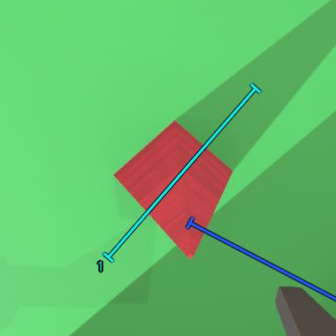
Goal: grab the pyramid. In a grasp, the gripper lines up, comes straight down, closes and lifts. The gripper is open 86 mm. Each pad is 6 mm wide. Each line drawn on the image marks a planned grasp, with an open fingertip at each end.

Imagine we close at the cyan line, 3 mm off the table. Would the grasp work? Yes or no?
Yes
